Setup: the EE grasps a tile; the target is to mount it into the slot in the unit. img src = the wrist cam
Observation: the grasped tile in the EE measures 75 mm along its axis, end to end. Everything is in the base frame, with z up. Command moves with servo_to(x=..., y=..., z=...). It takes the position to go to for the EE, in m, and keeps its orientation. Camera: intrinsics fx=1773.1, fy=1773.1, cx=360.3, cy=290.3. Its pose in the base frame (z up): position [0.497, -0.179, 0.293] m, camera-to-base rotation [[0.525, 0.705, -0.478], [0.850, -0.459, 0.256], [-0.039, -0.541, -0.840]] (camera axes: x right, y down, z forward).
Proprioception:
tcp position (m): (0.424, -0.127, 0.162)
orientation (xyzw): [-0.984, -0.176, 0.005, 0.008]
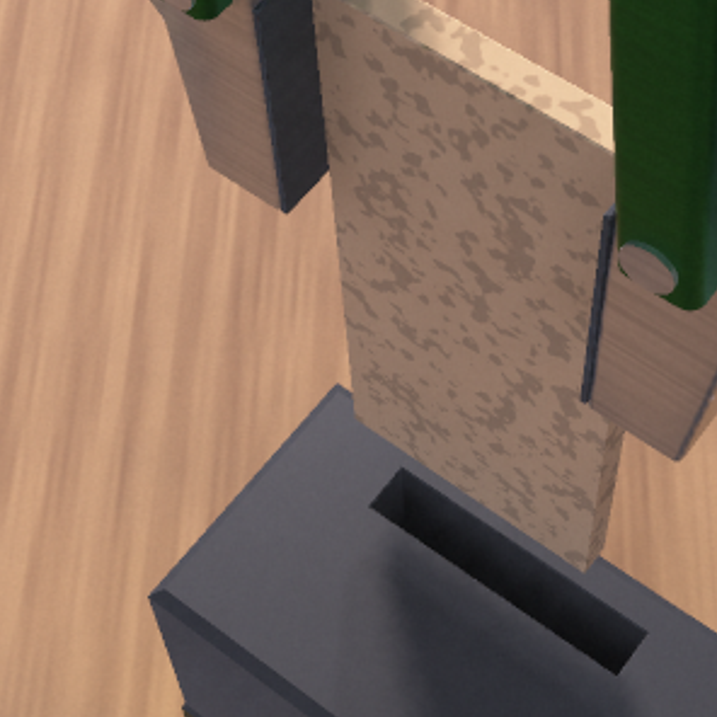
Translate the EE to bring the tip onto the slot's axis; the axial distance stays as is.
servo_to(x=0.432, y=-0.128, z=0.162)

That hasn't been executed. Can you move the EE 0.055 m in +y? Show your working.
Now at (0.424, -0.127, 0.162)
Move by (0.000, 0.055, 0.000)
x: 0.424 + 0.000 = 0.424
y: -0.127 + 0.055 = -0.072
z: 0.162 + 0.000 = 0.162
Final answer: servo_to(x=0.424, y=-0.072, z=0.162)
